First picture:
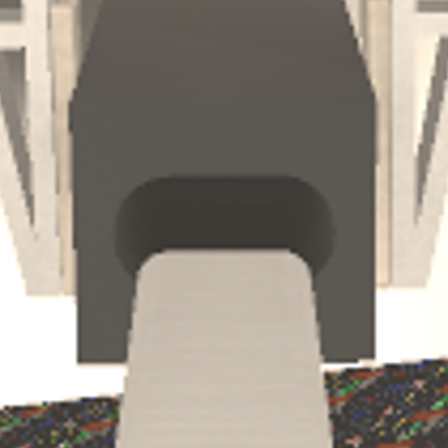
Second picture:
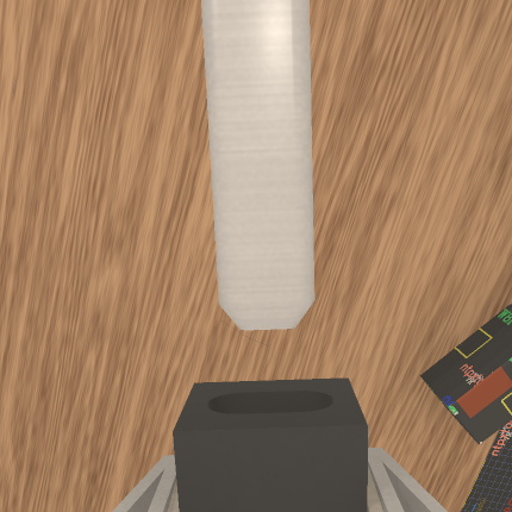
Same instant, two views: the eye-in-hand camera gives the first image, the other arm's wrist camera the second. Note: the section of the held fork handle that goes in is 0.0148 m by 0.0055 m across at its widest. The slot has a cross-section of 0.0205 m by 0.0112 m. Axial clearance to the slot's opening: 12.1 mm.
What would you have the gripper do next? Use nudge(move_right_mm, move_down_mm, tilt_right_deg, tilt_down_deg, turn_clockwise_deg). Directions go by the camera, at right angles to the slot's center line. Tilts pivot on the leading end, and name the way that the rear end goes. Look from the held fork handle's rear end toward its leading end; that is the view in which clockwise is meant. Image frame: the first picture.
nudge(0.0, 0.0, 0, 0, 0)
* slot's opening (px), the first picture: (224, 234)
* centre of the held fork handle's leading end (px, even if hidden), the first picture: (224, 269)
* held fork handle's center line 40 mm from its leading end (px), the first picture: (224, 420)
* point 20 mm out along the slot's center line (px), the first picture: (224, 294)
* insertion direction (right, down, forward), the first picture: [0.01, -0.32, 0.95]
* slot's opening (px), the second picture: (270, 401)
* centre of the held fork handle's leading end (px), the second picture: (267, 327)
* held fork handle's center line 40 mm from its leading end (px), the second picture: (256, 44)
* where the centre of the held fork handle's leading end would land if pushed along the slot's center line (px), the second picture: (270, 401)
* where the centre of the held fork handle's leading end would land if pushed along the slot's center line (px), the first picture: (224, 234)
